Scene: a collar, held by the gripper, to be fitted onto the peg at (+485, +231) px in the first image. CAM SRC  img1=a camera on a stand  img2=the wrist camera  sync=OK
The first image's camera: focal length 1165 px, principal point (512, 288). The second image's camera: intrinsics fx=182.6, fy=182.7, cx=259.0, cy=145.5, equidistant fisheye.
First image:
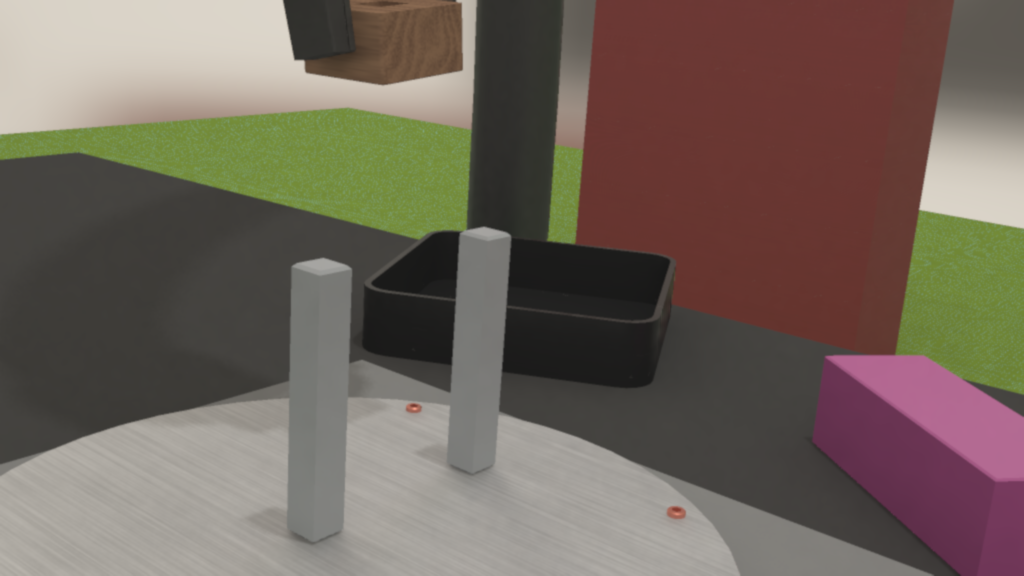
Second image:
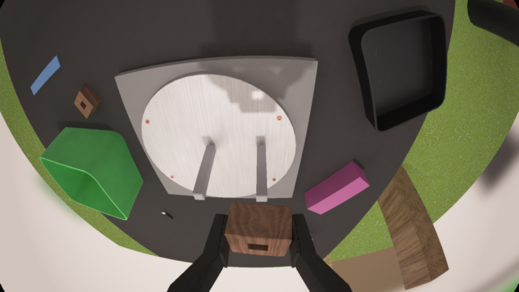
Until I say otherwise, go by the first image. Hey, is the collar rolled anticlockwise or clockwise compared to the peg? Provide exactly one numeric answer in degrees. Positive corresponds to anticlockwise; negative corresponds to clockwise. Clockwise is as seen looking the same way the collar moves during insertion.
0
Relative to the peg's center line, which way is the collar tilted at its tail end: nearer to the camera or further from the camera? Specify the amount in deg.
Nearer, 4°
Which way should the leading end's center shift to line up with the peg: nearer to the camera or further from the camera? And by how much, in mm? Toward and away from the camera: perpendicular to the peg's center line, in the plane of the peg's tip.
Nearer, 25.2 mm
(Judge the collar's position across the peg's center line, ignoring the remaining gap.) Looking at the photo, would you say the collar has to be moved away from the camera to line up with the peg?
No
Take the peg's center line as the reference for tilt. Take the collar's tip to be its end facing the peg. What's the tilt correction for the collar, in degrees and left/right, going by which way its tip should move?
4° left
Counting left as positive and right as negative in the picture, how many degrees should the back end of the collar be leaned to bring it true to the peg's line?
-4°
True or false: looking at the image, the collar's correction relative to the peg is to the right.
True
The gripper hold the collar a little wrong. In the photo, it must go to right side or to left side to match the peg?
Right side
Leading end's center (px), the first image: (384, 71)
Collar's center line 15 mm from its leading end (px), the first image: (382, 14)
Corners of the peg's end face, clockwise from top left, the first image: (464, 230), (484, 227), (506, 232), (487, 236)
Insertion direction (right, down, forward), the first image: [-0.07, 0.96, 0.27]
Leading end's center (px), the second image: (261, 217)
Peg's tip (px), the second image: (261, 199)
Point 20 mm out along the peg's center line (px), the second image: (262, 220)
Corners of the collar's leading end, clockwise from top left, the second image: (231, 201), (292, 206), (285, 230), (237, 225)
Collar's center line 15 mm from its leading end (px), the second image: (258, 242)
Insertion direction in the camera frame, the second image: [0.00, -0.66, 0.75]
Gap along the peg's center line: 36.6 mm
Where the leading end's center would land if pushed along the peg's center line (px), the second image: (260, 169)
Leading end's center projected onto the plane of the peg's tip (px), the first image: (379, 205)
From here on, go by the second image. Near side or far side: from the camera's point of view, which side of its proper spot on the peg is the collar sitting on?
Near side
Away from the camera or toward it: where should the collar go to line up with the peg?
Away from it
